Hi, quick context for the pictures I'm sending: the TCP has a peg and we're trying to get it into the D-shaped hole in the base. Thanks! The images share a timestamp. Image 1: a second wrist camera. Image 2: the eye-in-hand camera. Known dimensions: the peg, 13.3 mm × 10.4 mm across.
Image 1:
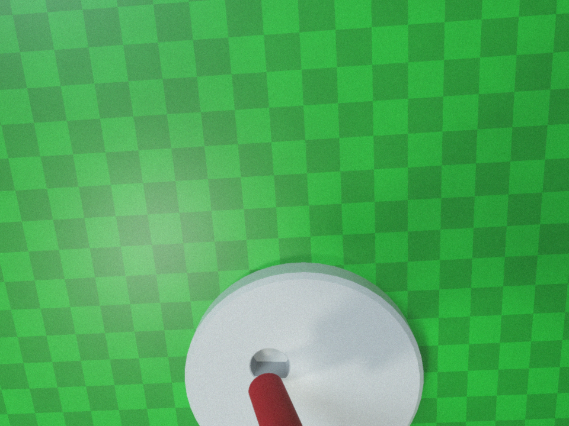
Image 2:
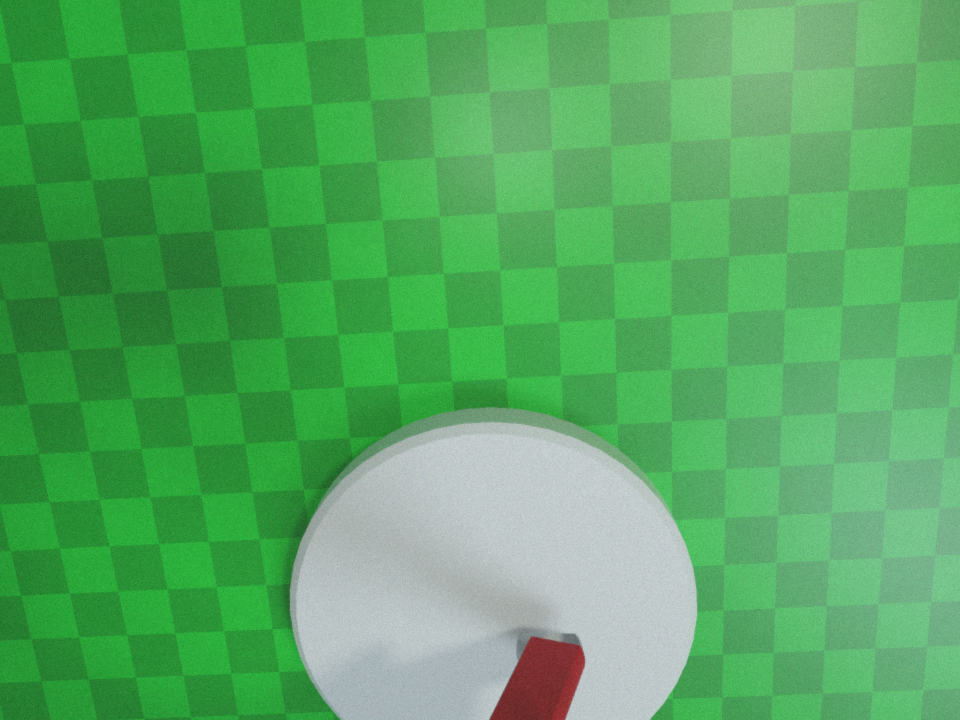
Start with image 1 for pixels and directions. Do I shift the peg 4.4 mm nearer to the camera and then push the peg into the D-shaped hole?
Not yet. Tilt the peg's rear end 17.5° to the left, pivoting on its tip. Then make that move, and push it straight in.
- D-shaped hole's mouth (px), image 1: (269, 366)
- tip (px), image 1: (265, 388)
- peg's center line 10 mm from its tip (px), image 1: (272, 405)
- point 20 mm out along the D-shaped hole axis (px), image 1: (266, 399)
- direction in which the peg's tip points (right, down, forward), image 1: [-0.27, -0.28, 0.92]
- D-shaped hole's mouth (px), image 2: (548, 652)
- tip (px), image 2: (555, 656)
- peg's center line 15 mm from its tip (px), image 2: (537, 697)
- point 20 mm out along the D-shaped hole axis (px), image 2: (553, 711)
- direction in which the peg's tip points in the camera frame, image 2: [0.33, -0.23, 0.92]
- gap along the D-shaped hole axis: 7.7 mm
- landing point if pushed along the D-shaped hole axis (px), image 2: (553, 635)
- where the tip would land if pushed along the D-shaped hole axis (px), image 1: (267, 376)
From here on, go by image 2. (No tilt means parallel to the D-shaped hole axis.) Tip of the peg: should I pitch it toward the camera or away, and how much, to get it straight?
Toward, 3.2°
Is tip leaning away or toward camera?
away
